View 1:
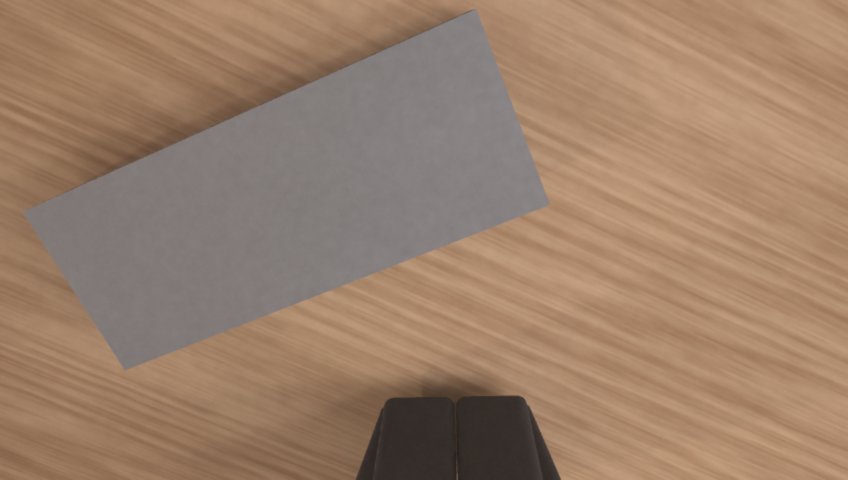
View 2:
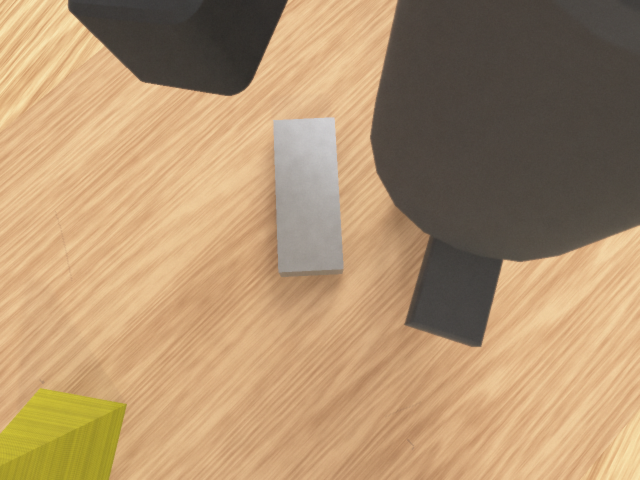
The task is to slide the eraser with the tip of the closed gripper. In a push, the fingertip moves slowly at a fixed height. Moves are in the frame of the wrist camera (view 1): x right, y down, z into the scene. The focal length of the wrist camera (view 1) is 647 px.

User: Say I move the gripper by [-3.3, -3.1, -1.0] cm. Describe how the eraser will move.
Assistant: It slides, and turns clockwise by about 25° (seen from above).
